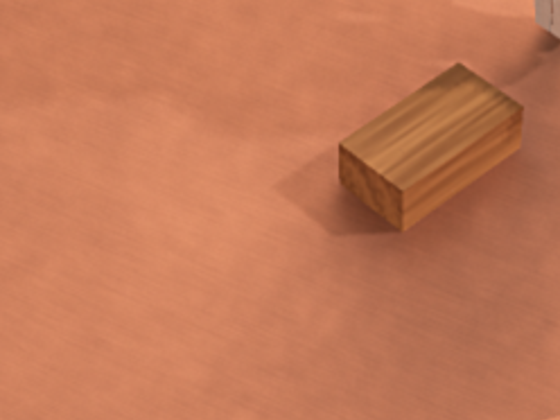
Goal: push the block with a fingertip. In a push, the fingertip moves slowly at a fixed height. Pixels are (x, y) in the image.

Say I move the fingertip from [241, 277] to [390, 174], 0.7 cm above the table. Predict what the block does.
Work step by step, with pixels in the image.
In the image, it goes mostly right.
The center of mass is at [431, 145].
The push's line passes through the center of mass.
Pushing right, through the center of mass, slides it with almost no turn.
Answer: It slides along with almost no turn.
